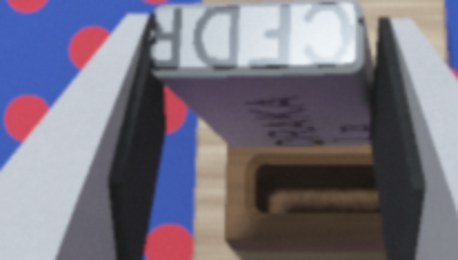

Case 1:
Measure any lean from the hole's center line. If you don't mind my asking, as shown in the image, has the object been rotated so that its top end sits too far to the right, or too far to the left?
Its top end sits 8° too far to the left.
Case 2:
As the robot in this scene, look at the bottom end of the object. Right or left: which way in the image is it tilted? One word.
right
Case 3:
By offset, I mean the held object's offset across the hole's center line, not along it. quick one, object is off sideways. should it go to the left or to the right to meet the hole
to the right
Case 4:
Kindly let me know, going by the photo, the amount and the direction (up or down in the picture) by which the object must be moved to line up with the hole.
Down, 6.2 mm
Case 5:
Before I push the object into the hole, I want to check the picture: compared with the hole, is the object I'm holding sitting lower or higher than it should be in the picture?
higher
